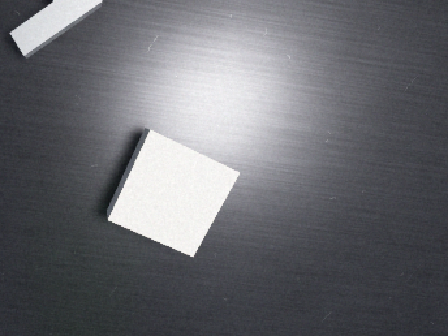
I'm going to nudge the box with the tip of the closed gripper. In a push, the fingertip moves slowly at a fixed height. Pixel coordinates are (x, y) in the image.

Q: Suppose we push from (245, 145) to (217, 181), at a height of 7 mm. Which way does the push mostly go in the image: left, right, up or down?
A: down

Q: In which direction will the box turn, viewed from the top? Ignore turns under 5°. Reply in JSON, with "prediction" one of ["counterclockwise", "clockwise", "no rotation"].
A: {"prediction": "clockwise"}
